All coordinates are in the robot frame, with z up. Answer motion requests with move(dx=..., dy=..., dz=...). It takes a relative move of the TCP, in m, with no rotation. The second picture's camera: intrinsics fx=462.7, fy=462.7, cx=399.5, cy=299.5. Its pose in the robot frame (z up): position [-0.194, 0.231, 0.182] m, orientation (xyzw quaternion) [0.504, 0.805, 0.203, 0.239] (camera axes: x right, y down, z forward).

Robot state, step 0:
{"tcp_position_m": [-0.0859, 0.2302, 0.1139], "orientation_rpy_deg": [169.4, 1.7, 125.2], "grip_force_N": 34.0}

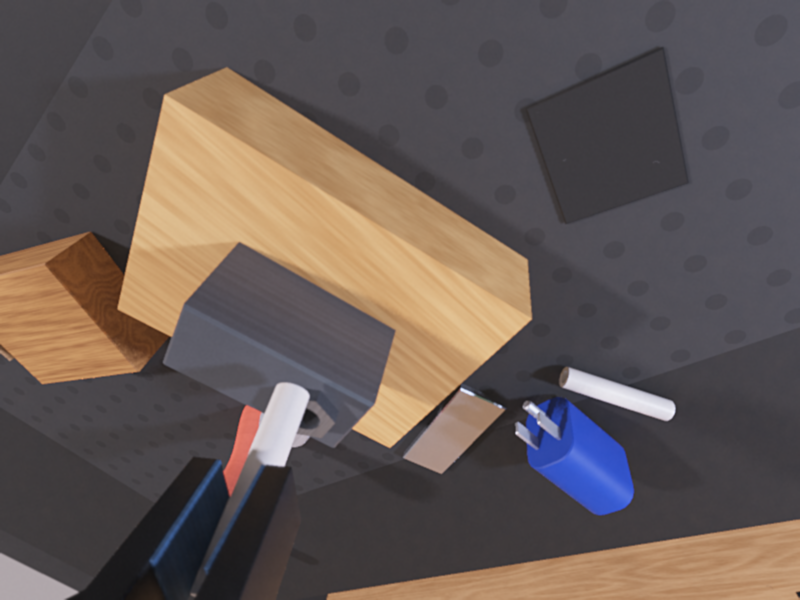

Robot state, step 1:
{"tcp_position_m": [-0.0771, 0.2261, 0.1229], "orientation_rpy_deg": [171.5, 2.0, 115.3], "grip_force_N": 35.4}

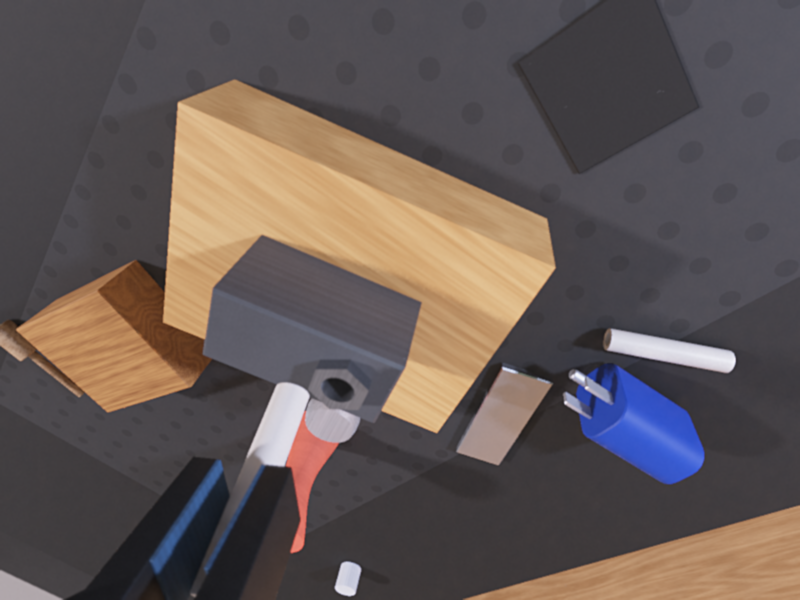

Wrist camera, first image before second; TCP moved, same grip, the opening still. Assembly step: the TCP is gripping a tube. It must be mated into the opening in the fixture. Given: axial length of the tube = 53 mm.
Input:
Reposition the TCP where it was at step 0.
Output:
move(dx=-0.0088, dy=0.0041, dz=-0.0090)

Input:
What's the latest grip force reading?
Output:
35.4 N
